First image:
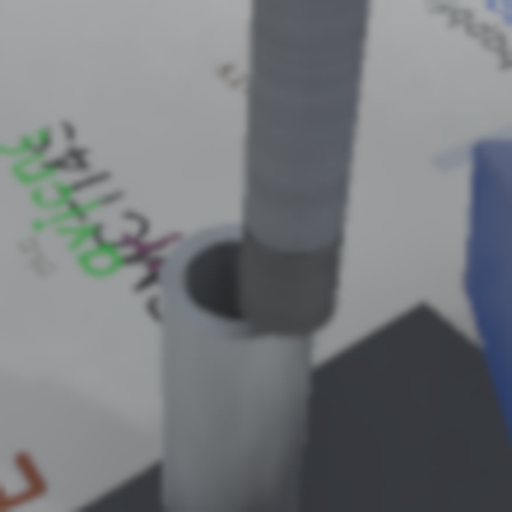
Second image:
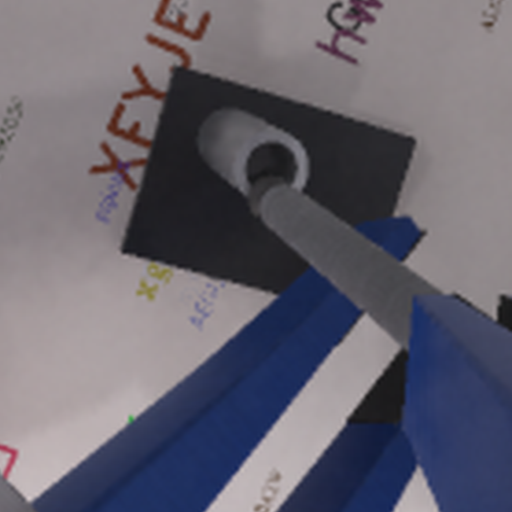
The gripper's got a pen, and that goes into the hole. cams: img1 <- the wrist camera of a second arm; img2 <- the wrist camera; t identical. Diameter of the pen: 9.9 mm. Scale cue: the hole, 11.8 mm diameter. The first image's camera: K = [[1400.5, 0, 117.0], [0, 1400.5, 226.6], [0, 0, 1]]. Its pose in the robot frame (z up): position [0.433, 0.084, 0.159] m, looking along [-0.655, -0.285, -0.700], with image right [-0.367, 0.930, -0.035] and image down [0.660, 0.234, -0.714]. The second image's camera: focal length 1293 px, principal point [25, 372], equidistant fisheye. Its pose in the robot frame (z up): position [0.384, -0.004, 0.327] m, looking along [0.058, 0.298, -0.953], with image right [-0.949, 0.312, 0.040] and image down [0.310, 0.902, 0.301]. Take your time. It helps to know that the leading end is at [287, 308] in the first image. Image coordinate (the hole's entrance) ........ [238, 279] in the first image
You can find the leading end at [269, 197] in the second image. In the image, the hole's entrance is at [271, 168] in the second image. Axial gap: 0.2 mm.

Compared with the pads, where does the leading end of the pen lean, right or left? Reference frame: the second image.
Left
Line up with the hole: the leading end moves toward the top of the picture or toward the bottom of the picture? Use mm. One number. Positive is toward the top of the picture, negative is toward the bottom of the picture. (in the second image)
6.4
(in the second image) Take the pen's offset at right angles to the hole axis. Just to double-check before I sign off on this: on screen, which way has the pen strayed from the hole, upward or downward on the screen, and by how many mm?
Downward, 6.4 mm
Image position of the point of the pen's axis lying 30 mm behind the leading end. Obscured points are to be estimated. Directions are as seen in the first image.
[304, 78]
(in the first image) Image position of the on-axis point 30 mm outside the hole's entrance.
[247, 50]
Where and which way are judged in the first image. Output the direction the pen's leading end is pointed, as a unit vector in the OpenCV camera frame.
[0.03, 0.71, 0.70]
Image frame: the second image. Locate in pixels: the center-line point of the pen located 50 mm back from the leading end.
[329, 244]
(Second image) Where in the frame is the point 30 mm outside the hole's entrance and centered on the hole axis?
[305, 191]
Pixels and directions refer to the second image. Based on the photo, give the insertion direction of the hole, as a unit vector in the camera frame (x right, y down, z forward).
[-0.04, -0.30, 0.95]
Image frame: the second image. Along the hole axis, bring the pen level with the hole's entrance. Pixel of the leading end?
[268, 197]
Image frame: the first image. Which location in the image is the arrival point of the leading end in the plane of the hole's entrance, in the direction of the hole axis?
[287, 309]
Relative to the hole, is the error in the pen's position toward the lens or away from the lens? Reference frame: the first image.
Toward the lens
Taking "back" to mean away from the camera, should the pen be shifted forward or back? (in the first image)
back
